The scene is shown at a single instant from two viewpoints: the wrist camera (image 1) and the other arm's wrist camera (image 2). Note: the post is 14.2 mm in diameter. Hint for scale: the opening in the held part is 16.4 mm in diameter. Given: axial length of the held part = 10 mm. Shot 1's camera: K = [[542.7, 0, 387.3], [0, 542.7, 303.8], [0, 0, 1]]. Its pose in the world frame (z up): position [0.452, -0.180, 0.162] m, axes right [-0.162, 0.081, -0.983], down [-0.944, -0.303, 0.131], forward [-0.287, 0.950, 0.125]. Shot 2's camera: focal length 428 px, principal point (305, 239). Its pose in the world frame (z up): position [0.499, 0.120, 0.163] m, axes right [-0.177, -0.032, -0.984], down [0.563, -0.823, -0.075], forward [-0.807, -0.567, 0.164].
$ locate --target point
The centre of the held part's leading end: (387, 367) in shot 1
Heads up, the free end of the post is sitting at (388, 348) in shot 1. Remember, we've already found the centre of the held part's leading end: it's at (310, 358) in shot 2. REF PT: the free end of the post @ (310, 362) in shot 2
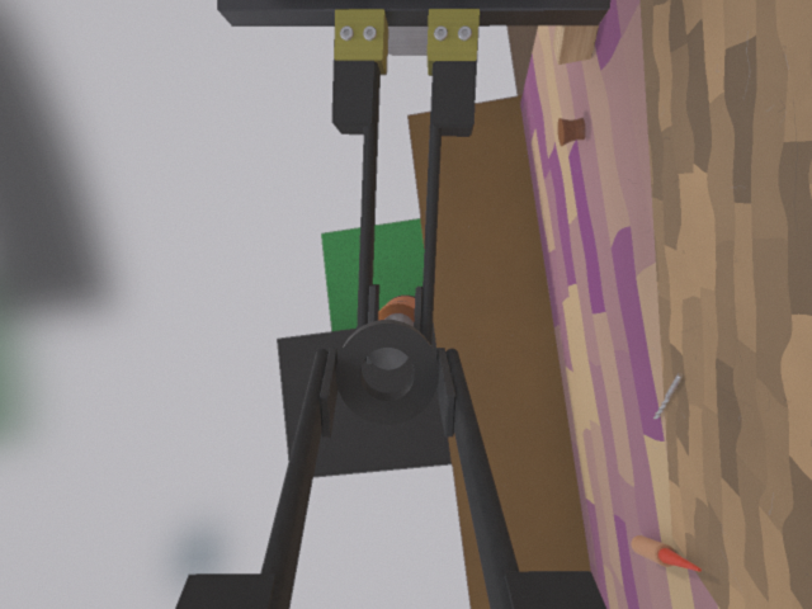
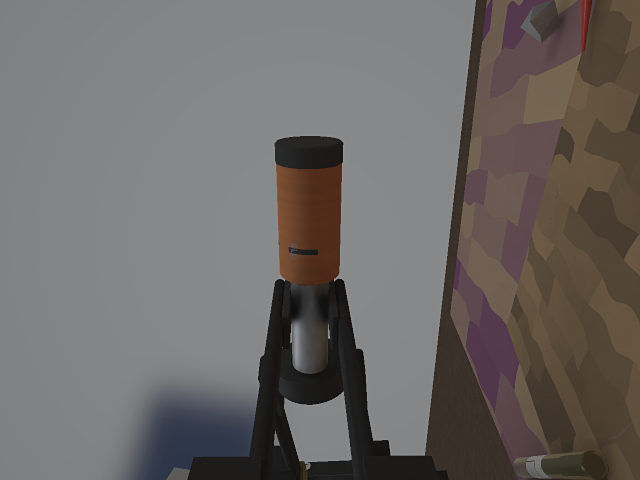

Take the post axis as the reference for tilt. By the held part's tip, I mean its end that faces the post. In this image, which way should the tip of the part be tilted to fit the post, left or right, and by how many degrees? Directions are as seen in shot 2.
Right, 6 degrees
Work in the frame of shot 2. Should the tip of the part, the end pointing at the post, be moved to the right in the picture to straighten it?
Yes
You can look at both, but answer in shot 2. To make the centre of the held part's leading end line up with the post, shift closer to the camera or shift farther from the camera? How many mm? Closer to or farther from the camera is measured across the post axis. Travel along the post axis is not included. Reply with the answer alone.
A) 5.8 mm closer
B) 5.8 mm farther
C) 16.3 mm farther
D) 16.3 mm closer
A
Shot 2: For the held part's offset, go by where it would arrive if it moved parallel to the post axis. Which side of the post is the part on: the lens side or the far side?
the far side
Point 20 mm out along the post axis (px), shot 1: (381, 359)
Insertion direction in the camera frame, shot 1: [0.10, -0.09, 0.99]
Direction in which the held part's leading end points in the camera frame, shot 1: [-0.01, -0.09, 1.00]
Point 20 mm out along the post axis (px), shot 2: (310, 401)
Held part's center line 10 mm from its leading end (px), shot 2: (313, 377)
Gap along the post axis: 2.6 mm
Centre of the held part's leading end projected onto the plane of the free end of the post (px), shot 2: (310, 353)
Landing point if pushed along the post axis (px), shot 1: (388, 365)
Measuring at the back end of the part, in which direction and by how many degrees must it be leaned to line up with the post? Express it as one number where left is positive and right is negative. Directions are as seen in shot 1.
+6°
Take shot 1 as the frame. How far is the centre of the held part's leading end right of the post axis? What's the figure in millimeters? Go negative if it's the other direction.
0.0
